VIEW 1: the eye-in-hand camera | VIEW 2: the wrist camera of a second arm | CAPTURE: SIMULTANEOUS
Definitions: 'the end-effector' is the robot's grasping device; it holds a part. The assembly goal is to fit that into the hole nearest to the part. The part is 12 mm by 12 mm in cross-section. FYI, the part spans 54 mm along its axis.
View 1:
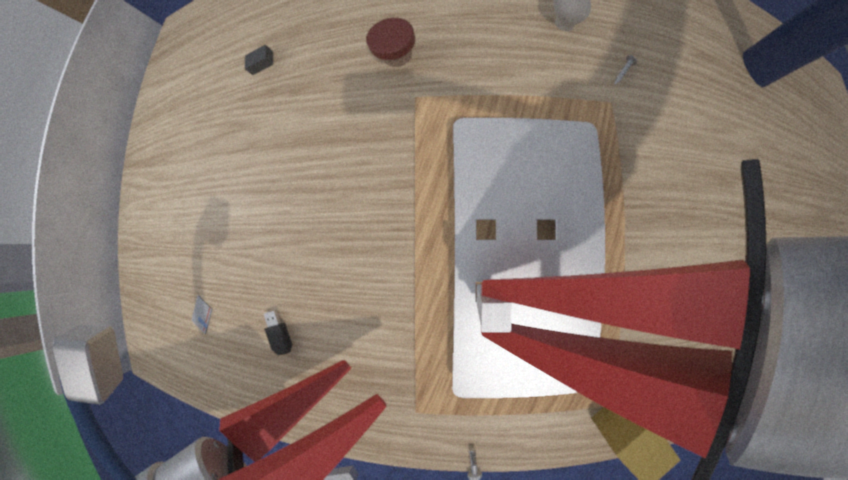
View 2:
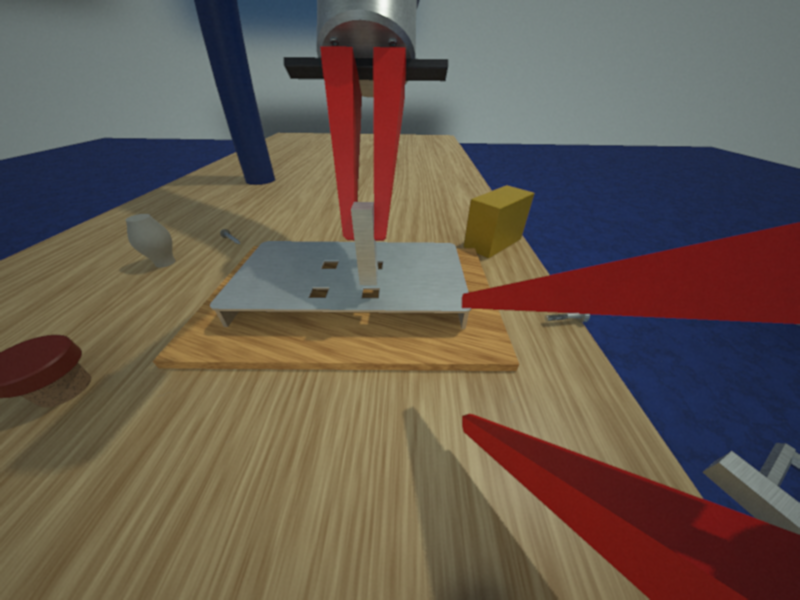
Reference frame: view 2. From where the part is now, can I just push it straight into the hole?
Yes. It's lined up and straight, so push it straight in.
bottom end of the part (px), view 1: x=487, y=294
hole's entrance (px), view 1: x=485, y=292
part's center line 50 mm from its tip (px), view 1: x=495, y=315
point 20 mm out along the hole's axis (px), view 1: x=488, y=298
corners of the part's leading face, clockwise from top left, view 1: x=476, y=284, x=497, y=284, x=497, y=305, x=476, y=305
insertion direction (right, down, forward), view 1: [0.14, 0.01, 0.99]
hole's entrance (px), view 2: x=370, y=292
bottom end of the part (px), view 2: x=369, y=280
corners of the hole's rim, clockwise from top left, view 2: x=363, y=287, x=379, y=287, x=378, y=298, x=361, y=298
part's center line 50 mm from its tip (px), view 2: x=363, y=212
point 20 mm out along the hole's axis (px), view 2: x=368, y=270
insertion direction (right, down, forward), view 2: [-0.01, 0.78, 0.63]
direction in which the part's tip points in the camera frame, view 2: [-0.01, 0.78, 0.63]
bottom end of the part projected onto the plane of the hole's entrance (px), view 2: x=370, y=292
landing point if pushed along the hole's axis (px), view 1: x=485, y=291
